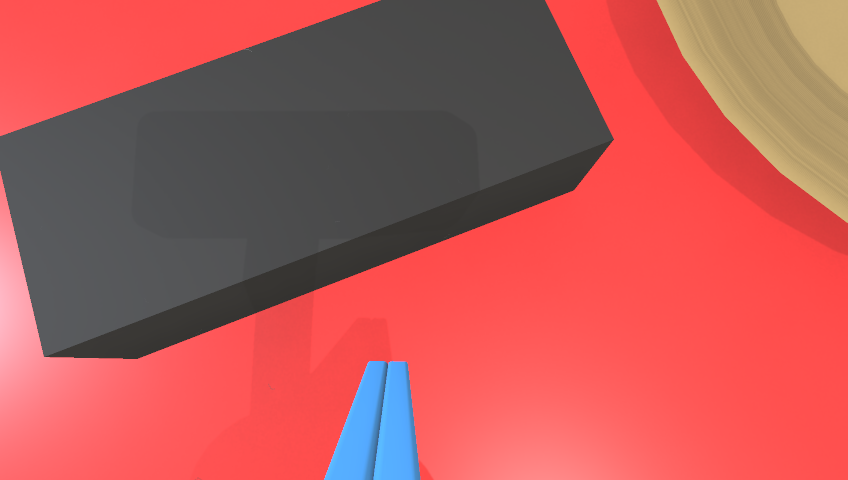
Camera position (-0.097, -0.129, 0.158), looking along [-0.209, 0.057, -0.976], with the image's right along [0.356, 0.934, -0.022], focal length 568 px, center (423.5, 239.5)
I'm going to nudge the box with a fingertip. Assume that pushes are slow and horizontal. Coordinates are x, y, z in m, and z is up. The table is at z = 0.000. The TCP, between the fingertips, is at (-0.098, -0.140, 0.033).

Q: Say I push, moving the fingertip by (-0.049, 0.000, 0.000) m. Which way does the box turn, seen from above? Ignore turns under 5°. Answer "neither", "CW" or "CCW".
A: neither

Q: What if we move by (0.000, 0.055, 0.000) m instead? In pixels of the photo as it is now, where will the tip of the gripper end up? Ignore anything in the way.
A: (623, 289)
